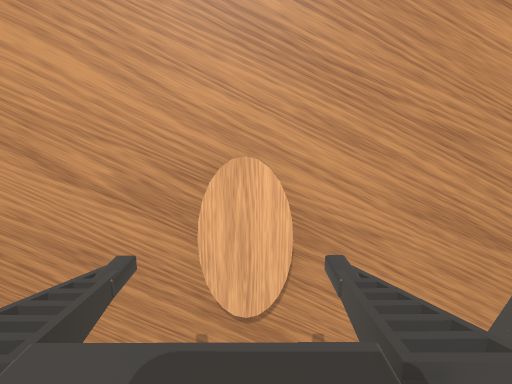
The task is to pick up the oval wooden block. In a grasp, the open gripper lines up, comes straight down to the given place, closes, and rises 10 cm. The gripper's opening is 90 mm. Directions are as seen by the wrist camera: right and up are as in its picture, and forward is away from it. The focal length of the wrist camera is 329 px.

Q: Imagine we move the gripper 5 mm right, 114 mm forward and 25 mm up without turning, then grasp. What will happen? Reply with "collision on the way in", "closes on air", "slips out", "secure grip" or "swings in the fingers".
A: secure grip

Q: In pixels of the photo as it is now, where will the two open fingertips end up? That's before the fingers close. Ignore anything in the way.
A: (193, 203) and (302, 203)

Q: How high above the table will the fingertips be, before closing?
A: 8 mm

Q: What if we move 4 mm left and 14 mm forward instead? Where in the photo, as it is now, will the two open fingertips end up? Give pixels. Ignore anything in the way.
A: (138, 257) and (310, 257)

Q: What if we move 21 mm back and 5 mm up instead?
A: (118, 260) and (334, 260)

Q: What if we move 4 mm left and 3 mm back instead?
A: (126, 264) and (317, 263)

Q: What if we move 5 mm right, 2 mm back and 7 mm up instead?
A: (145, 248) and (335, 248)
